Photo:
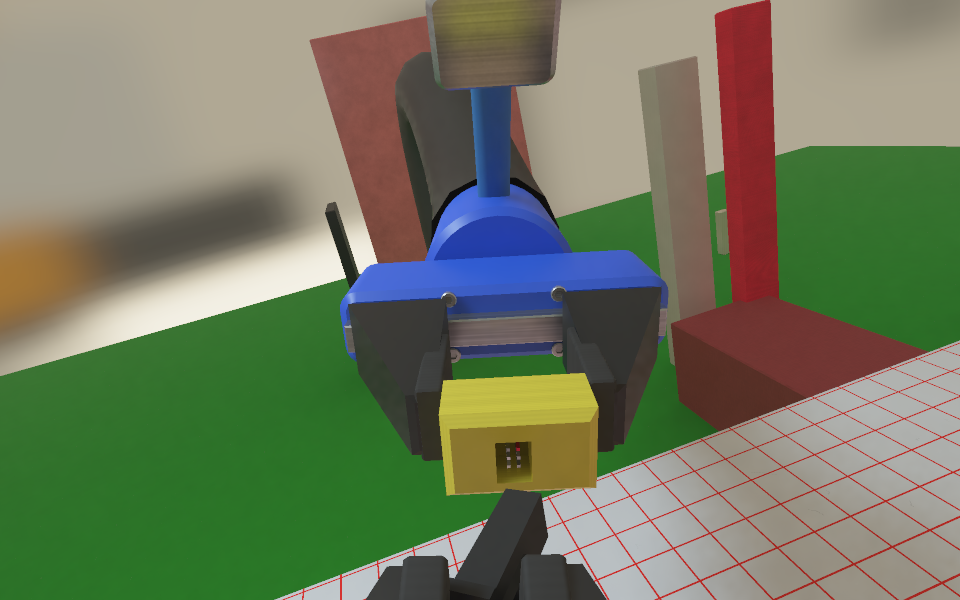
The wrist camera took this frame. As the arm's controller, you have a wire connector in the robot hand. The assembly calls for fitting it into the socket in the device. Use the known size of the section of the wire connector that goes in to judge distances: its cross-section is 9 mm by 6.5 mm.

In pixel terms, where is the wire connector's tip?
(527, 511)
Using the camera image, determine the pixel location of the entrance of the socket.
(514, 462)
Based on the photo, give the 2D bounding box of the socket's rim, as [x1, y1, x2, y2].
[494, 441, 532, 483]
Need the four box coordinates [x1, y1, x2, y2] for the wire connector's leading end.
[506, 487, 548, 535]
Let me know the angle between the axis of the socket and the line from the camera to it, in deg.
37°
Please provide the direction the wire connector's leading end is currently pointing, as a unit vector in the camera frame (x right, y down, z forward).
[0.40, -0.34, 0.85]
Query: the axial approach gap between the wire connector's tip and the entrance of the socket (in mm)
12.7 mm
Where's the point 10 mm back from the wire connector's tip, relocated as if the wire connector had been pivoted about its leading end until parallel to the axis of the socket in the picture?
(533, 556)
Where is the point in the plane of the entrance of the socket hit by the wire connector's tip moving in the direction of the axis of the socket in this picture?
(522, 465)
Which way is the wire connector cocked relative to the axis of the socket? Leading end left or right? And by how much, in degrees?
right, 24°
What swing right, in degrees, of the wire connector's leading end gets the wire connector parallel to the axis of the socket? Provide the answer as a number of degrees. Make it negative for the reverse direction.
-24
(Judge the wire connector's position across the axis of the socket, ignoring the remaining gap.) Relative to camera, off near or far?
Far
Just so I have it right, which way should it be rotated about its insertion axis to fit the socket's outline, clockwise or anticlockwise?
Clockwise
